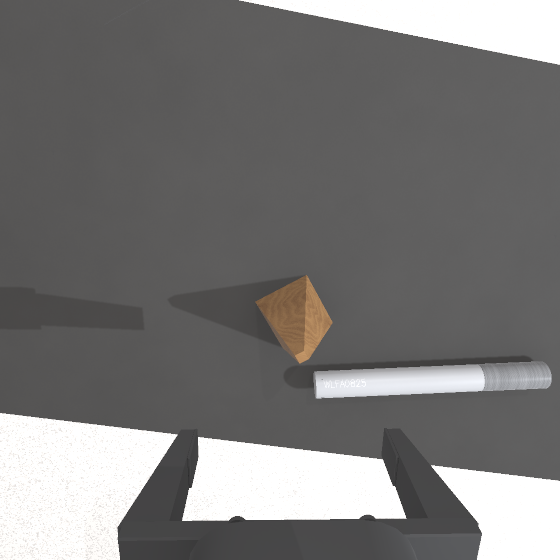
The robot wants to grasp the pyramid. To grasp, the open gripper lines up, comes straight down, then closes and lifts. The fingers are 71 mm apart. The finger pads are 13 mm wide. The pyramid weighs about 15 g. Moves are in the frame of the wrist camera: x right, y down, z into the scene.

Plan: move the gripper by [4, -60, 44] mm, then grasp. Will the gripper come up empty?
Yes.

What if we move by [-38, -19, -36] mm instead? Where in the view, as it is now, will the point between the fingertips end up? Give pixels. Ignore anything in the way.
[166, 423]

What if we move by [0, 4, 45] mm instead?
[288, 415]

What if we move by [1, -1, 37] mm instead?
[290, 409]

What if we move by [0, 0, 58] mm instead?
[288, 399]

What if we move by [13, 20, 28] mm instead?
[317, 462]

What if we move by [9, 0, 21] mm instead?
[310, 423]

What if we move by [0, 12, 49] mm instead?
[288, 429]
